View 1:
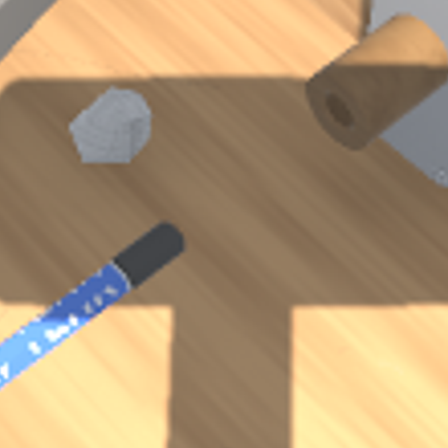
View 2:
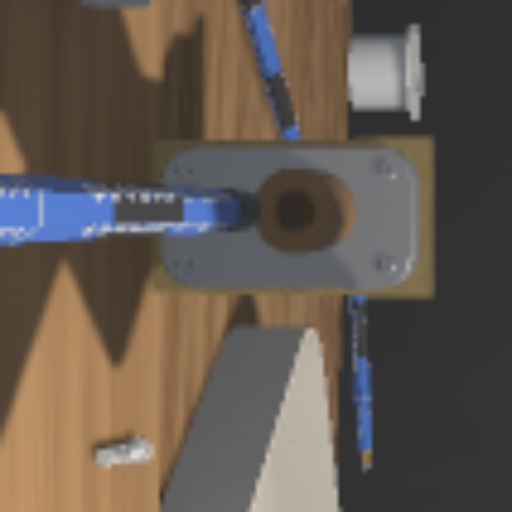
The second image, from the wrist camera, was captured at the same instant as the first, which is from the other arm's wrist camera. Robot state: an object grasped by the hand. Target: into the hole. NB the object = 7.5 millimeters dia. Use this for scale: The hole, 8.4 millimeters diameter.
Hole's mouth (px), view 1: (336, 112)
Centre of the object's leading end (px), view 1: (176, 234)
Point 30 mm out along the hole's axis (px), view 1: (231, 192)
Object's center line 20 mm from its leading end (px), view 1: (97, 293)
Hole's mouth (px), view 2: (294, 210)
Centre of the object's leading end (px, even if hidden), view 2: (242, 210)
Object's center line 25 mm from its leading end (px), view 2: (204, 210)
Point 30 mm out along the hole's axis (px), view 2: (262, 211)
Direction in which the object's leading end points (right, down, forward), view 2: [0.22, 0.00, 0.98]
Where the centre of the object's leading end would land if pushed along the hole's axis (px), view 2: (292, 209)
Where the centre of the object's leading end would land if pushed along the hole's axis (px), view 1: (336, 113)
